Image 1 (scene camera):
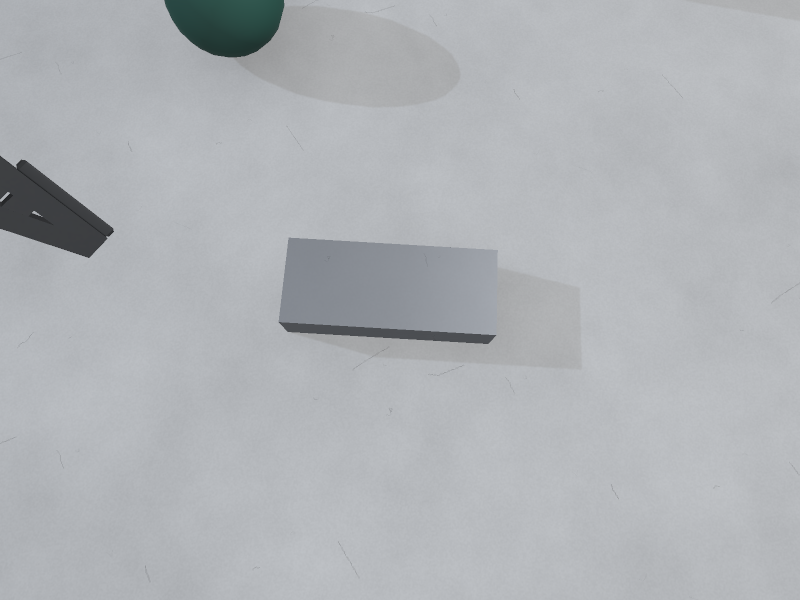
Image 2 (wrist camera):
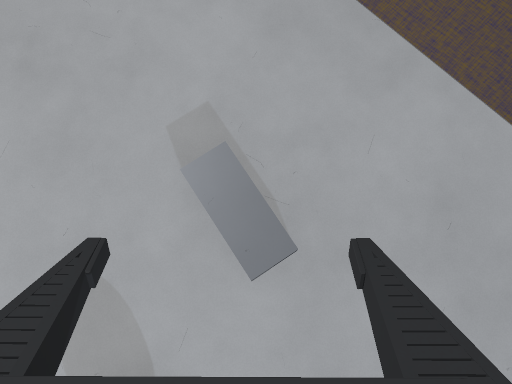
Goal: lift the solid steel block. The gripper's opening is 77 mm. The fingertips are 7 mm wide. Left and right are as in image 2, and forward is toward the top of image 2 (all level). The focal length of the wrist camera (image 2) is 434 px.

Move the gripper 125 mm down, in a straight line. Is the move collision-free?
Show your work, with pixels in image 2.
Path of the gripper's tip: (228, 246) to (243, 266)
Height above the table: 102 mm to -22 mm
After 101 mm, a finger hits the table at (315, 269).
Answer: No
